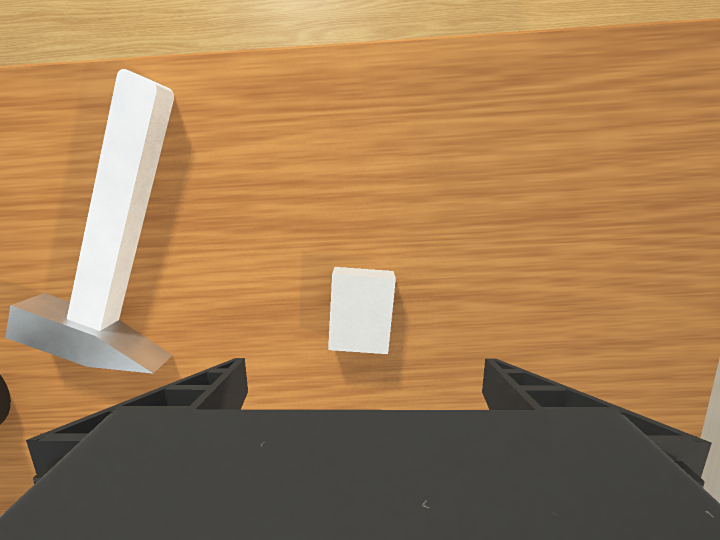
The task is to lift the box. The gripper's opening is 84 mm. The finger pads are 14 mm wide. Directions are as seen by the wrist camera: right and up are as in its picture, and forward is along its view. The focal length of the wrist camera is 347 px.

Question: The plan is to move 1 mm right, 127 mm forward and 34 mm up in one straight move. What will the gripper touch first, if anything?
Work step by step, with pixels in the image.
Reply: Path of the gripper's tip: [364, 375] to [364, 274]
Height above the table: 160 mm to 28 mm
Nothing is in the way.
Answer: Nothing
